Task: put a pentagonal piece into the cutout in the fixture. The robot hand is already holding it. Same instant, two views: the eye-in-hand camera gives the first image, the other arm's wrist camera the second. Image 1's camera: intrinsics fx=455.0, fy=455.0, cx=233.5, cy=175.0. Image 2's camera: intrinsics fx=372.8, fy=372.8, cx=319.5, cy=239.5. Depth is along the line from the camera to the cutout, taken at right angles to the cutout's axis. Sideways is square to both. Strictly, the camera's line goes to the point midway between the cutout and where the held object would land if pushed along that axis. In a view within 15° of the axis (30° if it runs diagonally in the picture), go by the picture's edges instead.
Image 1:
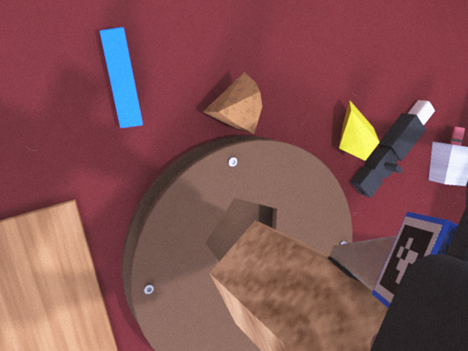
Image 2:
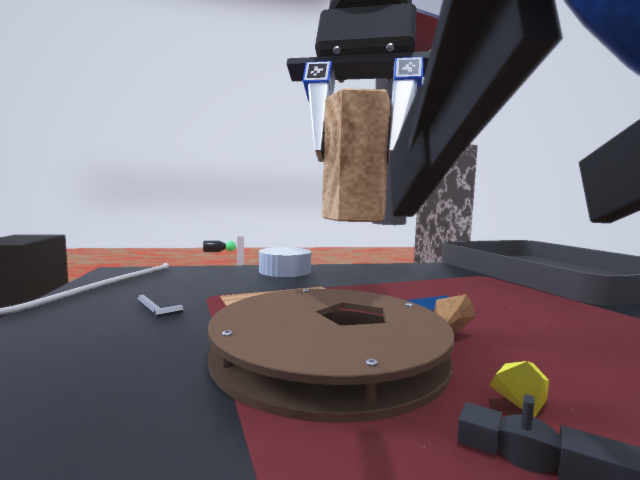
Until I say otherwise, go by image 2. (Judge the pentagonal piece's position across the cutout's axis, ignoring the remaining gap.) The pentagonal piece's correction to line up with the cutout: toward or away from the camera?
Toward
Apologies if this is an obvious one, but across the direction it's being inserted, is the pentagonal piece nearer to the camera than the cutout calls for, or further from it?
further
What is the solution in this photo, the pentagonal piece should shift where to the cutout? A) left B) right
B
